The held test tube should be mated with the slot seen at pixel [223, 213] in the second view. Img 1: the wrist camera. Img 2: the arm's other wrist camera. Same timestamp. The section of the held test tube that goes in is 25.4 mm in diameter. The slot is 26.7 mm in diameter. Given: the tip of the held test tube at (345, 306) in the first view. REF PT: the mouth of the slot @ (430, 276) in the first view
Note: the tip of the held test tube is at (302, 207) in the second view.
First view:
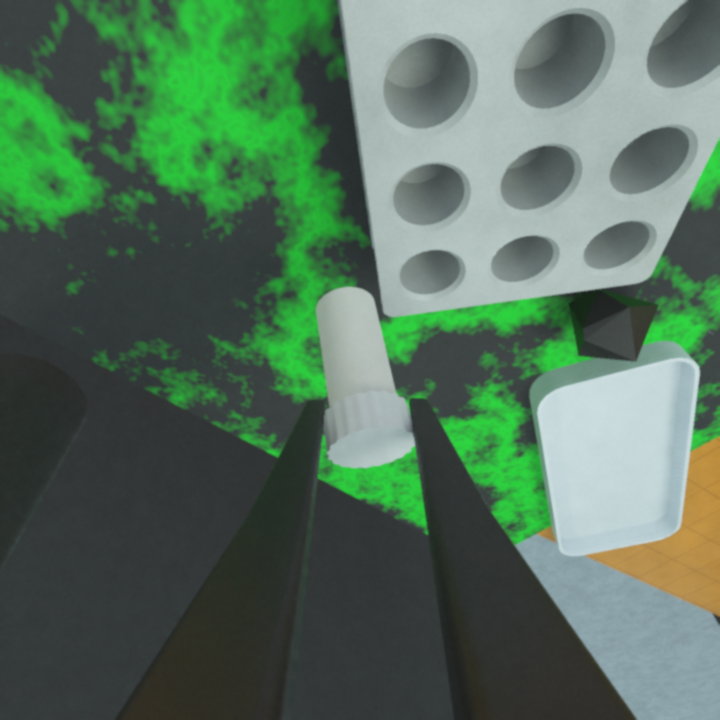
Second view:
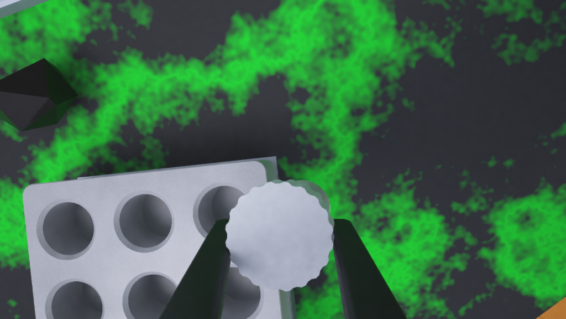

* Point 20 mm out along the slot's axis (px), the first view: (438, 310)
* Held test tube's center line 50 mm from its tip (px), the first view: (363, 405)
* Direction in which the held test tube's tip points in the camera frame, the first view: [-0.16, -0.80, 0.58]
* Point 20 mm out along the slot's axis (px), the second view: (214, 220)
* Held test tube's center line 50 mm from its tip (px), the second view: (286, 226)
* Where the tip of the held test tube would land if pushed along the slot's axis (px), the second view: (302, 205)
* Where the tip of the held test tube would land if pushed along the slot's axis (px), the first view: (344, 289)
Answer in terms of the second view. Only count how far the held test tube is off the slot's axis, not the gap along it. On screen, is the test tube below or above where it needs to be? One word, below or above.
above
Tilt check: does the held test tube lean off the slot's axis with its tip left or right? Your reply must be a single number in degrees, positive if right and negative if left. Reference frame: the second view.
5
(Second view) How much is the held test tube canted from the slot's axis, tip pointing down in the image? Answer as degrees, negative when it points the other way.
0
